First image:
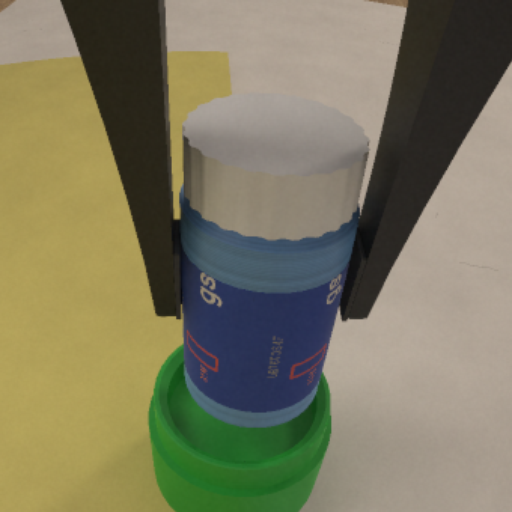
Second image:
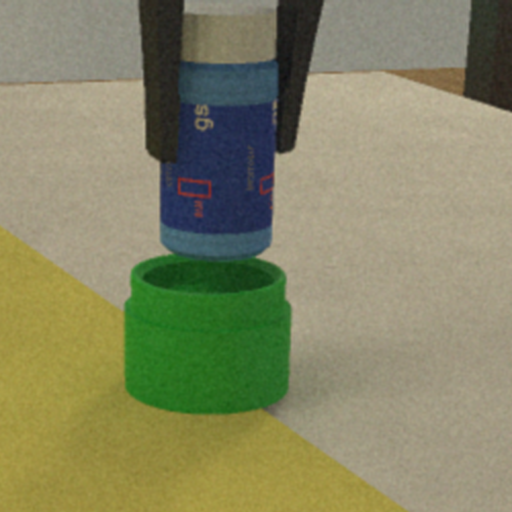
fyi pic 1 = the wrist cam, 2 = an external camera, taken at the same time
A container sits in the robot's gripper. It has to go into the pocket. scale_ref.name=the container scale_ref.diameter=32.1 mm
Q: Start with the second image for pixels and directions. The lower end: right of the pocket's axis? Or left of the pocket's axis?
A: right
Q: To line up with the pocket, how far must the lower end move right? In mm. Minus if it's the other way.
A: -2
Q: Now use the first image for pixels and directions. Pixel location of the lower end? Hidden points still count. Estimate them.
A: (251, 377)
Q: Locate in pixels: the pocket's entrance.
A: (243, 391)
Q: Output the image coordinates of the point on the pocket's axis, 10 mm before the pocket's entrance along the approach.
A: (245, 366)
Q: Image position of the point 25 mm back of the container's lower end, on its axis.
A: (259, 302)
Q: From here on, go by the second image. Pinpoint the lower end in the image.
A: (215, 247)
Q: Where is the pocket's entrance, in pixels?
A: (208, 272)
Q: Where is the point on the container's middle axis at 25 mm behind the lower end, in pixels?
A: (217, 160)
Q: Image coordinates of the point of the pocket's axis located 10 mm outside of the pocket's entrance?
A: (209, 238)
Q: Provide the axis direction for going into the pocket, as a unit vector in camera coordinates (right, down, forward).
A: [-0.03, 0.91, 0.42]
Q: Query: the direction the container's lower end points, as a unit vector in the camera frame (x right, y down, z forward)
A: [-0.03, 0.91, 0.42]
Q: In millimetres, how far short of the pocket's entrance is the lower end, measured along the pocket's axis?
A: 7 mm
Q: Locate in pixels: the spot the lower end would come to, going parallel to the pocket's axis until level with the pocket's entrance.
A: (215, 272)
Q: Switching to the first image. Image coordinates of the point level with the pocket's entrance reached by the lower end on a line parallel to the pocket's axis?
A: (249, 395)
